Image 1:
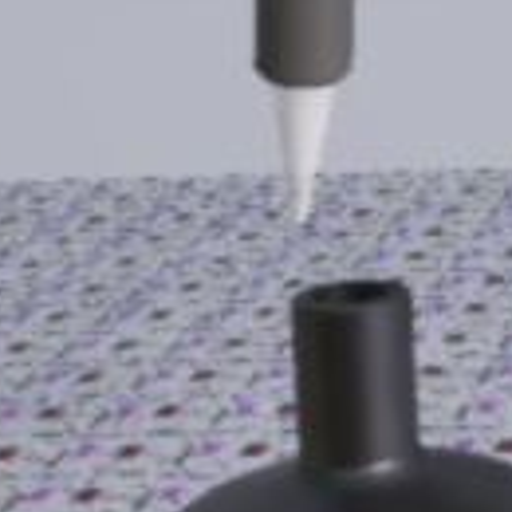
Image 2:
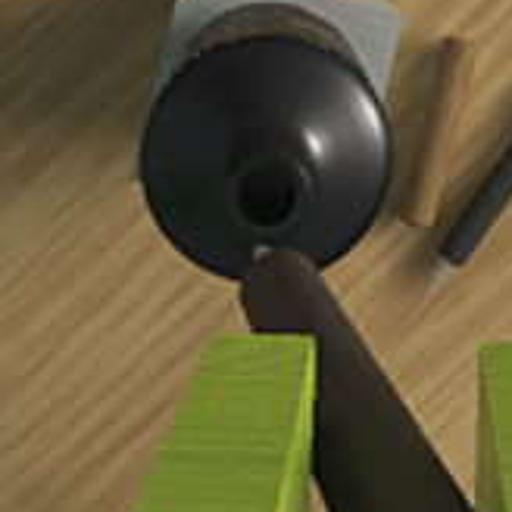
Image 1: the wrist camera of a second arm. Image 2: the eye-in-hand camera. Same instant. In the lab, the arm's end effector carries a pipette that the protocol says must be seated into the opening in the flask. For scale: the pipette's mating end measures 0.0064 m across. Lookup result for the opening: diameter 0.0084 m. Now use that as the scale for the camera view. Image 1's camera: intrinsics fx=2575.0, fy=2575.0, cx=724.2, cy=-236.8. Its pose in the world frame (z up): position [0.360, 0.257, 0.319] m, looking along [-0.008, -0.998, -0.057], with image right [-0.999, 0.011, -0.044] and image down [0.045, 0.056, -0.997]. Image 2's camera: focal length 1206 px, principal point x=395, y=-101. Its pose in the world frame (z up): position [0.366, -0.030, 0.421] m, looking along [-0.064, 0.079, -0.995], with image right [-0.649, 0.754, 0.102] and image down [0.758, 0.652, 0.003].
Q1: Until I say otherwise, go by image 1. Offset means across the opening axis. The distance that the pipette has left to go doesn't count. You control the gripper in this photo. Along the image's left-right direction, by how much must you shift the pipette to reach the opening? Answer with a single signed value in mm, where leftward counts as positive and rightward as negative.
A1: -4.8 mm
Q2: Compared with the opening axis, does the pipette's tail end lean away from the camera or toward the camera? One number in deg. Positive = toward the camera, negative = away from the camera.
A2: 8
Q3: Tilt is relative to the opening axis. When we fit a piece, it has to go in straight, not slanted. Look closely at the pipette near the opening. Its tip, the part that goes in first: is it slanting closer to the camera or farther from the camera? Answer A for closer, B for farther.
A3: B
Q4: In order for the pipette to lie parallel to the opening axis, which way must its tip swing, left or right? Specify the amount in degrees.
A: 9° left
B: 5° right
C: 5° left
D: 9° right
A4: B
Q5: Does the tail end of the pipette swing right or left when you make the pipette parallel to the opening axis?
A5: Left
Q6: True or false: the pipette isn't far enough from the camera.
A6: True
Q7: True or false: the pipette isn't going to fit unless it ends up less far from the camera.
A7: False
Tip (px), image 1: x=298, y=220
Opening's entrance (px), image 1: x=350, y=293
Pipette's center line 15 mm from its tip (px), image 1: x=302, y=78
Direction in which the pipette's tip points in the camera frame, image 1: [-0.06, 0.98, 0.19]
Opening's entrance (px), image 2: x=266, y=196
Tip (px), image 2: x=258, y=250
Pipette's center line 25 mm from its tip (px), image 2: x=293, y=315
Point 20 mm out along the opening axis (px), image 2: x=265, y=237
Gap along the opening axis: 8.4 mm
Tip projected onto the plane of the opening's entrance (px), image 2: x=259, y=232
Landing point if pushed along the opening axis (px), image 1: x=303, y=302
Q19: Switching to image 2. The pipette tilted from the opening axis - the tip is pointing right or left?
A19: Left
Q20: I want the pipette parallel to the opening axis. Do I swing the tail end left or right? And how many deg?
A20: Left, 10°
